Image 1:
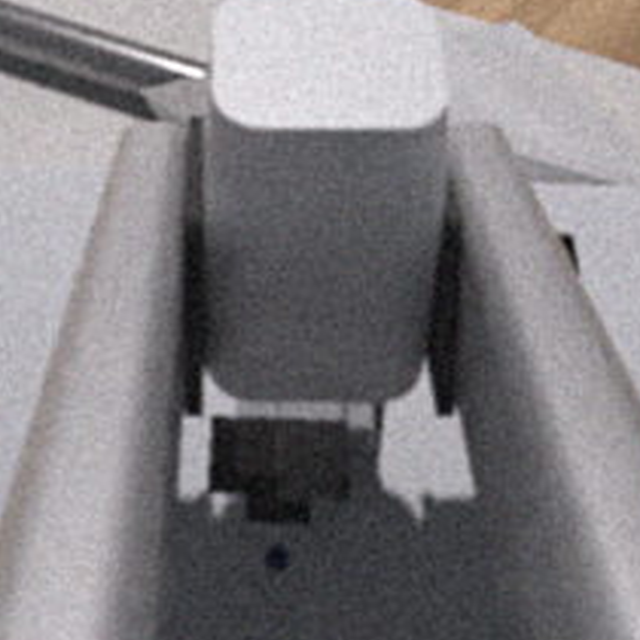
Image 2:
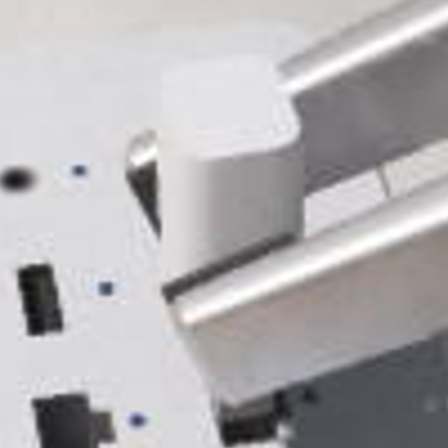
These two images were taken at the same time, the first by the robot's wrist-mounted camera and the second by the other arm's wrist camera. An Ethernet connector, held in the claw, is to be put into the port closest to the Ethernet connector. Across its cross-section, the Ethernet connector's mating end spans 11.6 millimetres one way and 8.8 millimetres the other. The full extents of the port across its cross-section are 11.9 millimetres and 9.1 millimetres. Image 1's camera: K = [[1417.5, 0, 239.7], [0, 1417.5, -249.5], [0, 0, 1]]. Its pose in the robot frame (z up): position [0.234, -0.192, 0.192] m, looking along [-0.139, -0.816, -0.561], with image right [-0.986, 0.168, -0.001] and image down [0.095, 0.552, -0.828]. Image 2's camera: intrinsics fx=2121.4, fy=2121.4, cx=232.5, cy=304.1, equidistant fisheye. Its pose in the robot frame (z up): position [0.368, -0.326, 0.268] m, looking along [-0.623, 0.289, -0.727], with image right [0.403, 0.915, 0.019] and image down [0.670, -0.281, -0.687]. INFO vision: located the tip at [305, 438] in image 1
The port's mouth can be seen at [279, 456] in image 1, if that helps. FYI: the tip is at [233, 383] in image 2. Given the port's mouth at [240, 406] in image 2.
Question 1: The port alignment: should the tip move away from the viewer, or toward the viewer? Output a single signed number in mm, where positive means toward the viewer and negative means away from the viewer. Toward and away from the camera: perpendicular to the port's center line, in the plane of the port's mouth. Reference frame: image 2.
+2

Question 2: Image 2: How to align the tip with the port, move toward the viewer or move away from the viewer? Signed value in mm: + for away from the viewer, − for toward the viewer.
-2

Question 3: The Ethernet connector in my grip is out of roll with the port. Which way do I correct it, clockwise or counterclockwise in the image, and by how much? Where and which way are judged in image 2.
Clockwise, by 2°.
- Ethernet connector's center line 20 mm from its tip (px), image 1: [314, 284]
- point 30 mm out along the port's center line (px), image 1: [285, 227]
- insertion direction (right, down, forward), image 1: [0.00, 0.83, 0.56]
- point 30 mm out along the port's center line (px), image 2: [246, 227]
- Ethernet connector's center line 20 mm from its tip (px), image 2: [231, 265]
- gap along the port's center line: 2 mm
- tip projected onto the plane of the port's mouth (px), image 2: [233, 394]
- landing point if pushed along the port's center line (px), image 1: [304, 451]
